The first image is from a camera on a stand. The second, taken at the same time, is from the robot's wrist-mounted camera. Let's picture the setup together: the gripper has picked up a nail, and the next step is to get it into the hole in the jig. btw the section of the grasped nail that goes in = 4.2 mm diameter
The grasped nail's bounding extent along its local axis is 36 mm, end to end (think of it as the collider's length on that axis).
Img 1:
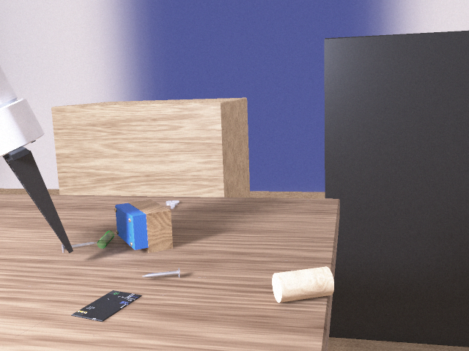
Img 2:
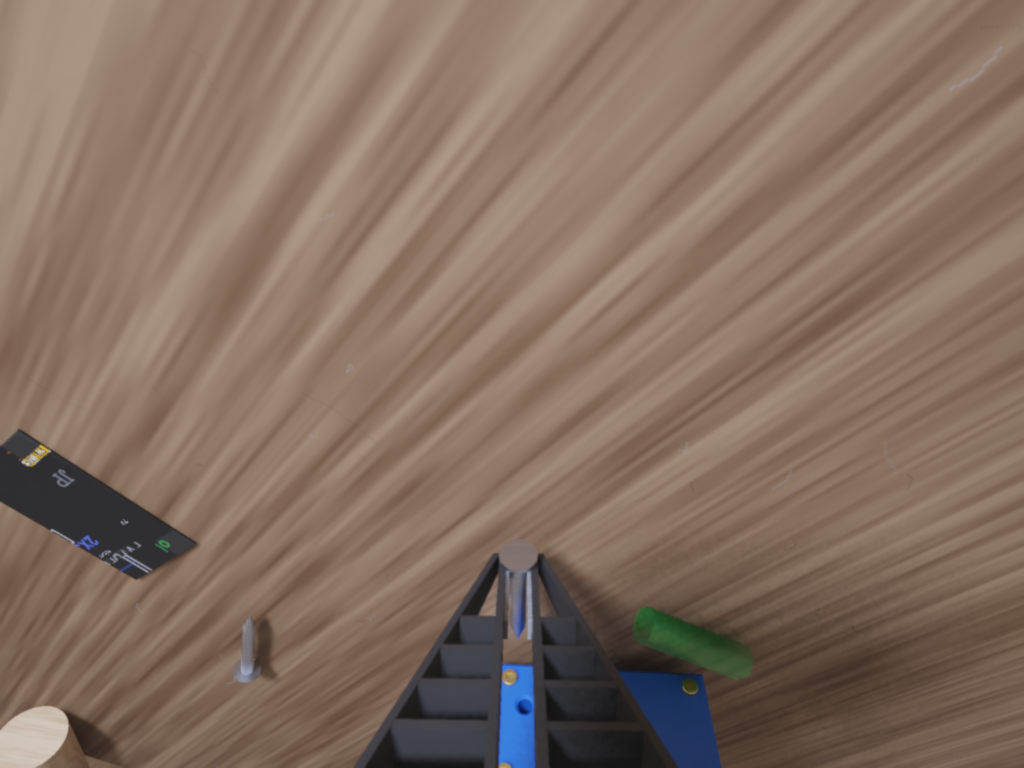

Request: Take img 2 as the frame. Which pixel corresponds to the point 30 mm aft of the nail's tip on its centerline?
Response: (518, 570)
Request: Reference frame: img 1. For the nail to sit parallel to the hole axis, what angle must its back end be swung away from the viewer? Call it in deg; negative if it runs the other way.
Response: 0
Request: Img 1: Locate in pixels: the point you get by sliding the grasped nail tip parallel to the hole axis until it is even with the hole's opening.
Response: (130, 237)
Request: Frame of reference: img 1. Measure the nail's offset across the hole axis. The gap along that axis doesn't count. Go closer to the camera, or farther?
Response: Farther.
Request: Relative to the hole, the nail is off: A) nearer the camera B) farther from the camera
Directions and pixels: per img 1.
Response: A
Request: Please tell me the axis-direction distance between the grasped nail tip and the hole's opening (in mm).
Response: 37.9 mm
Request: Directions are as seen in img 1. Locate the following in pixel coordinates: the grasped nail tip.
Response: (97, 242)
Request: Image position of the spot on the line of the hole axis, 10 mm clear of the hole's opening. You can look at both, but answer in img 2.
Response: (525, 689)
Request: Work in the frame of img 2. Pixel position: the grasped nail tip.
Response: (517, 637)
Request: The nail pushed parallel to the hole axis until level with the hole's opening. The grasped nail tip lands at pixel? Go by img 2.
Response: (517, 703)
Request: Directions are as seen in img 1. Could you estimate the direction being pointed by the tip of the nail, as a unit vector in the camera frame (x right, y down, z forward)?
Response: [0.88, -0.11, 0.46]
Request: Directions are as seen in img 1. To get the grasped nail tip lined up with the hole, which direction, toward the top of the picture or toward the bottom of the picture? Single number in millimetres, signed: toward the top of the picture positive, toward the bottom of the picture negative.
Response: 1.2
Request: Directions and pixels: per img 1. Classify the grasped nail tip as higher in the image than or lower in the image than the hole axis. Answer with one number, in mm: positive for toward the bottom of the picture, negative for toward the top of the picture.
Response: 1.2
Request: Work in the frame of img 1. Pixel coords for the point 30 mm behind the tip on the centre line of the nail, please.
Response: (68, 247)
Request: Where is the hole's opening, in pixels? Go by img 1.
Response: (130, 236)
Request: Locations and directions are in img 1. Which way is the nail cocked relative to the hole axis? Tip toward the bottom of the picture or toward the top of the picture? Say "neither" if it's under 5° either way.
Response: neither
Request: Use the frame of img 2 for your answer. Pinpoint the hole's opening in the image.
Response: (524, 705)
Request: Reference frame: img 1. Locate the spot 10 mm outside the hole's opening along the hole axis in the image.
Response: (121, 237)
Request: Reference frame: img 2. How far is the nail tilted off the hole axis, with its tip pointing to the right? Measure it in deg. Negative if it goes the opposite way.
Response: 0
